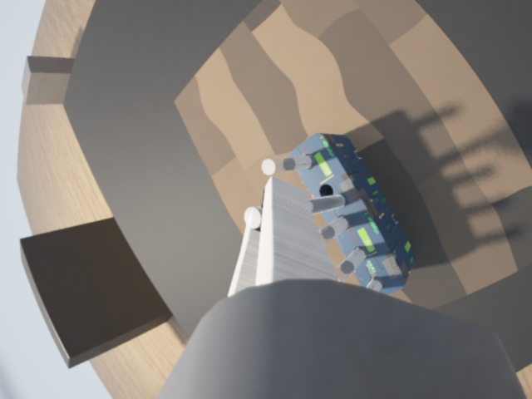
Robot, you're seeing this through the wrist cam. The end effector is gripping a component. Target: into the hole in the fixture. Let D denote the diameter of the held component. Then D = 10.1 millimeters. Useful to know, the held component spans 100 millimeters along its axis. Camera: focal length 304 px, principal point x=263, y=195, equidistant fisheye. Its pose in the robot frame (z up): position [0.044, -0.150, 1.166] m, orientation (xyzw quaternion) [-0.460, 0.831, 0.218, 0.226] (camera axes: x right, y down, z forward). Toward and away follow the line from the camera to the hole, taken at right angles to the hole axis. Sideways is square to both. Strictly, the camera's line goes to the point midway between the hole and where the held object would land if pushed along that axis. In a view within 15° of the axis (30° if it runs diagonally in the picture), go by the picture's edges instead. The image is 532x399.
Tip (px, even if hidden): x=339, y=201
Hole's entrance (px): x=326, y=191
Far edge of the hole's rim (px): x=319, y=194
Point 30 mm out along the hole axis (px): x=308, y=198
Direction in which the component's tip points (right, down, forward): [0.62, -0.06, 0.78]
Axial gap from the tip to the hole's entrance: 0.6 mm
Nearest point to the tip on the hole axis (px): x=325, y=191
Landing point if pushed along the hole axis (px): x=339, y=201
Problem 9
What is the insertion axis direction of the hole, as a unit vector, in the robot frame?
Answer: [0.00, 0.00, -1.00]
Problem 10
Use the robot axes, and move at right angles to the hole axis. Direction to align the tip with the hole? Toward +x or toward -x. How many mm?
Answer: 11.5 mm +x
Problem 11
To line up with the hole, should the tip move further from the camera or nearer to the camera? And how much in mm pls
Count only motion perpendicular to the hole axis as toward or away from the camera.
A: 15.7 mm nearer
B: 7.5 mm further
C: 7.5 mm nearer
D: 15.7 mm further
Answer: B
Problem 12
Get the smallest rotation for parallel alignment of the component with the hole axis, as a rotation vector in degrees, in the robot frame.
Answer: [0, -6, 0]
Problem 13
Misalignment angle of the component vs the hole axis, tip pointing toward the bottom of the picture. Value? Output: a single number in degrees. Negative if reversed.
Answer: 6
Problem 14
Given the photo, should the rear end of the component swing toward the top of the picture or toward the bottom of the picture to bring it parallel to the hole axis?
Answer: Down
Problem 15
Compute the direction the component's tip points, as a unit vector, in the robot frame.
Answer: [-0.10, 0.01, -0.99]
